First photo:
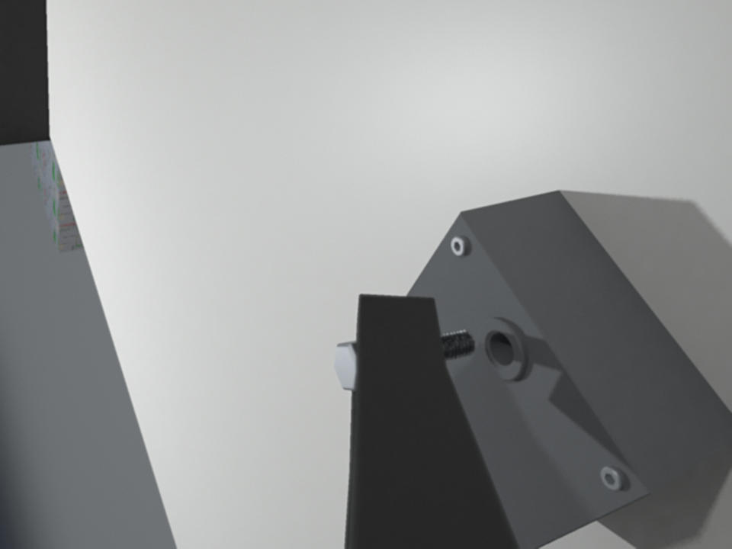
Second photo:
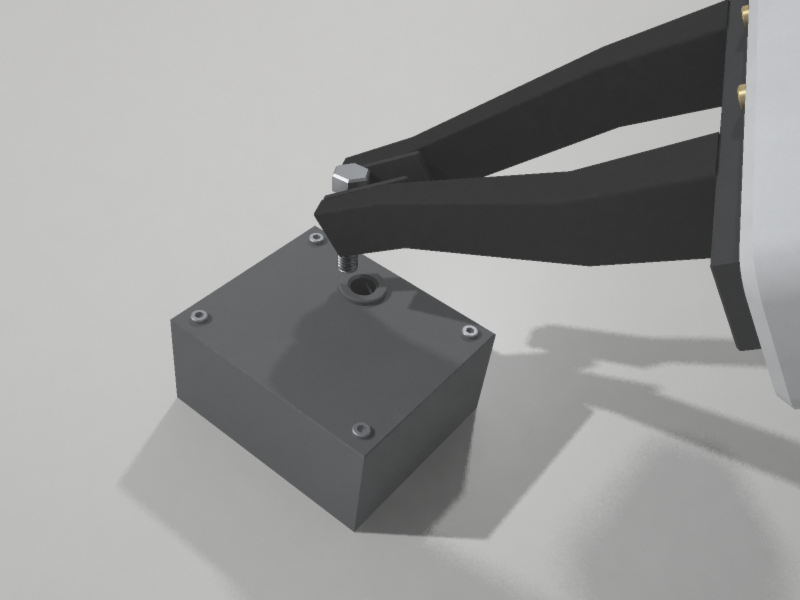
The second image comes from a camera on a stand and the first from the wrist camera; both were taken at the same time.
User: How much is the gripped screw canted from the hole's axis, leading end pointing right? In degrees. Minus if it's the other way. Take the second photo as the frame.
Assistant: 2.5
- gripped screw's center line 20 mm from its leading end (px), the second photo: [350, 207]
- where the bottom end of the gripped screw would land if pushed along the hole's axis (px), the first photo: [483, 337]
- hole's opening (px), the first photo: [499, 350]

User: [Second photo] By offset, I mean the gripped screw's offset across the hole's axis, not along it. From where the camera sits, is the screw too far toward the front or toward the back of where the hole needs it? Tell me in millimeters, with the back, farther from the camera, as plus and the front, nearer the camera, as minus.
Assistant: +1.1 mm
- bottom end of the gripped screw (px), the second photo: [347, 267]
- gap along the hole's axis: 0.48 cm

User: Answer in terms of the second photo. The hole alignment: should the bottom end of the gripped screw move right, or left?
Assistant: right

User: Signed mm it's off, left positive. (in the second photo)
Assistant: 5.0 mm
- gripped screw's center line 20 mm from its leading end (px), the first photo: [391, 358]
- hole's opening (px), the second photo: [363, 284]
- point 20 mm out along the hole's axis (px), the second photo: [369, 230]
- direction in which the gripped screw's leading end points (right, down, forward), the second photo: [-0.07, 0.80, 0.60]
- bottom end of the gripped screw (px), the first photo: [467, 342]
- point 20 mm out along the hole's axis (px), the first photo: [427, 377]
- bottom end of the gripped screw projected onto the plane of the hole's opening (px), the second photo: [346, 280]

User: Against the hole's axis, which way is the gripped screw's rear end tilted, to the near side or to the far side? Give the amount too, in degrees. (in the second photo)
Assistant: far side, 6.2 deg

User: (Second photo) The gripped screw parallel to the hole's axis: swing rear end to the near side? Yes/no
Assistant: yes
